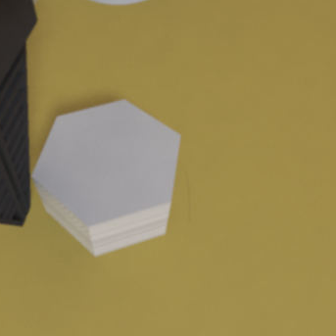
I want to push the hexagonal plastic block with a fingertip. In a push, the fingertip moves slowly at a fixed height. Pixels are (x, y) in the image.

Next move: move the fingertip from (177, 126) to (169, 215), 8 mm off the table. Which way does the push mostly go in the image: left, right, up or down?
down

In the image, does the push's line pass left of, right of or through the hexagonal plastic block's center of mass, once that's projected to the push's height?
Right of it

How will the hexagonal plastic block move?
It slides, and turns clockwise by about 45° (seen from above).
